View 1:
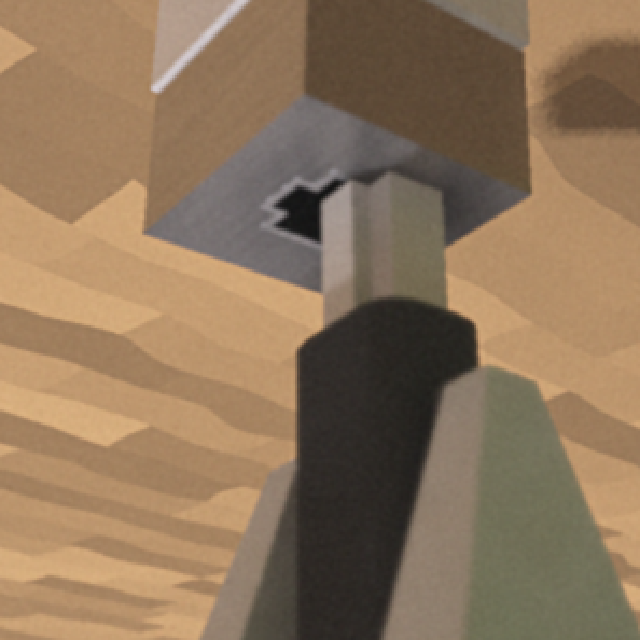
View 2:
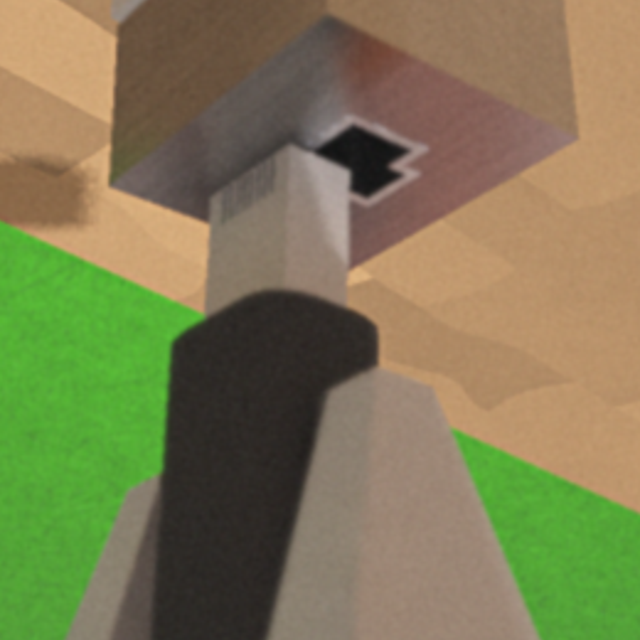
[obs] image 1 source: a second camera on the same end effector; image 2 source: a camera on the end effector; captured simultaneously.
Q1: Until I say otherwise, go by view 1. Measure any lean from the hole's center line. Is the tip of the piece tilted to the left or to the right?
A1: The tip is tilted to the left.
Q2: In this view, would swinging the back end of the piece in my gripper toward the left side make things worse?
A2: No
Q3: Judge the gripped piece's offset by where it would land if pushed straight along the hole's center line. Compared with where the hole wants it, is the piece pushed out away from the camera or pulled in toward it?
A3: Pulled in
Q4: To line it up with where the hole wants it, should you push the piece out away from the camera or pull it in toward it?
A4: Push out
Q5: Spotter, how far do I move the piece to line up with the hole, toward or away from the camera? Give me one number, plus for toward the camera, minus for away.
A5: -2 mm
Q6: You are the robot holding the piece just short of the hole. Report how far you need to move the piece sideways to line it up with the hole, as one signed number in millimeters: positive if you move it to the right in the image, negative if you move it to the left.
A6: -5 mm
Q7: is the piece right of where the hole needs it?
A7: yes
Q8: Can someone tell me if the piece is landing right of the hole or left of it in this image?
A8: It's landing right of it.
